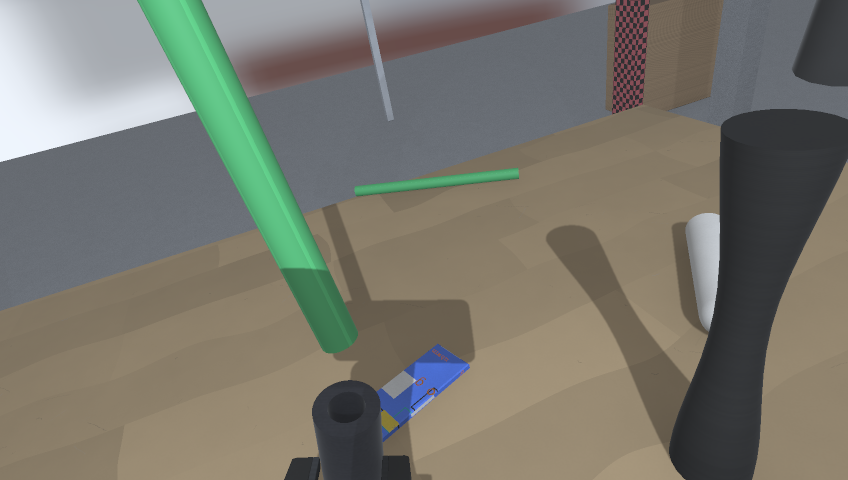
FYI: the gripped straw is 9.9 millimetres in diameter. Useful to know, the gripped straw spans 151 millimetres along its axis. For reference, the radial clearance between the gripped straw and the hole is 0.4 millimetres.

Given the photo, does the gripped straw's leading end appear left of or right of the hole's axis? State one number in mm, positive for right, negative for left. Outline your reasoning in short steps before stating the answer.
Tip at (339, 339), hole at (346, 406)
Gap along the axis ≈ 26.3 mm
Pushed straight in, it lands at (347, 406)
Its miss has a component of 1.0 px right
Scale that way ≈ 3.6 px/mm
Offset = 1.0 / 3.6 = 0.3 mm
So: 0.3
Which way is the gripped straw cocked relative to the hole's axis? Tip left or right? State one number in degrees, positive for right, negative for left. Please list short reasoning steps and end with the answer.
Tip at (339, 339)
50 mm back along its center line: (249, 159)
If it were straight, that would be at (318, 155)
The difference has a component of 71.4 px left
At about 5.14 px/mm, that's 71.4 / 5.14 = 13.9 mm
Its rear end leans asin(13.9 / 50) = 16° that way, so its tip points right
So: 16
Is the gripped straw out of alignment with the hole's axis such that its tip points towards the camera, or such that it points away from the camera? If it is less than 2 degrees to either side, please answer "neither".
towards
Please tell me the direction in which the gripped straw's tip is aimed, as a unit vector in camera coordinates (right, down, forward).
[0.29, 0.84, 0.46]
